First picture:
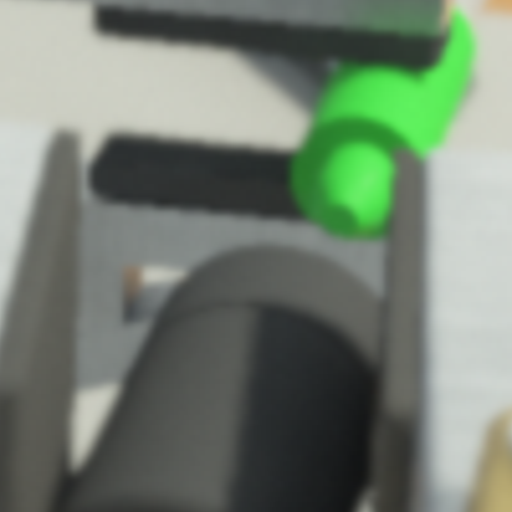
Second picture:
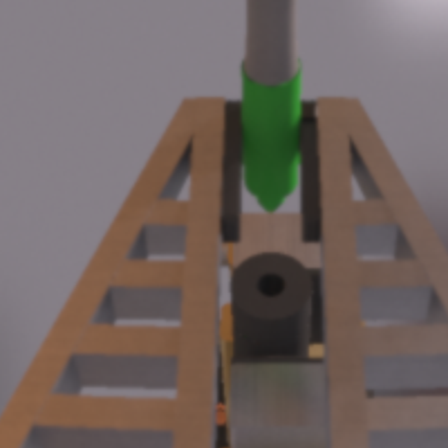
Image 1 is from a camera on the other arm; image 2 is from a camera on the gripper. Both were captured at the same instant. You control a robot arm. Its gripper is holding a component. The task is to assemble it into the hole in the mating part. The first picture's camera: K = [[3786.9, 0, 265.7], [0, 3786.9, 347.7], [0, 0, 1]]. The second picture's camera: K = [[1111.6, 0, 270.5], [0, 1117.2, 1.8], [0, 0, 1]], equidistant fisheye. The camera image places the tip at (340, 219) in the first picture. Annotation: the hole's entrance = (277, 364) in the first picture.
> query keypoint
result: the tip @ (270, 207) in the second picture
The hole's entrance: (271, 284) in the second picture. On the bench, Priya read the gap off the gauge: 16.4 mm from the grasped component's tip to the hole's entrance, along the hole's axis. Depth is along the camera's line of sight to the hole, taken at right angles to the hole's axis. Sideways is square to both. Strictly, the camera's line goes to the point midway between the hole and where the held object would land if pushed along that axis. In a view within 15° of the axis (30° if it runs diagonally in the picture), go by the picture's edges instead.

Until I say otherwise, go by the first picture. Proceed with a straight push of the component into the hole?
Yes. It's lined up and straight, so slide it straight in.
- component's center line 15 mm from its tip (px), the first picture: (389, 106)
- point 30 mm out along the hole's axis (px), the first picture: (383, 116)
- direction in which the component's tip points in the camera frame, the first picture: [-0.18, 0.41, -0.90]
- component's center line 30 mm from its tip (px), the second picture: (271, 21)
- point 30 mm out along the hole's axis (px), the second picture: (271, 131)
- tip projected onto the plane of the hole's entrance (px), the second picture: (270, 284)
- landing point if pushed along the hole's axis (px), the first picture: (278, 365)
